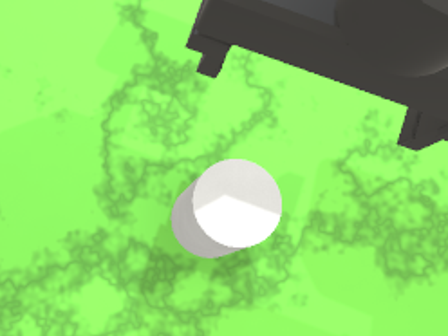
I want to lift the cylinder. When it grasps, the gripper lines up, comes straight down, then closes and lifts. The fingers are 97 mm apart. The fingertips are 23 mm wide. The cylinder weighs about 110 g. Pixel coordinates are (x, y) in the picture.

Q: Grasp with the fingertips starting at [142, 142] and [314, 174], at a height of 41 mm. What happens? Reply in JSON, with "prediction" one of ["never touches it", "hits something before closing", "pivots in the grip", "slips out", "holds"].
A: {"prediction": "slips out"}
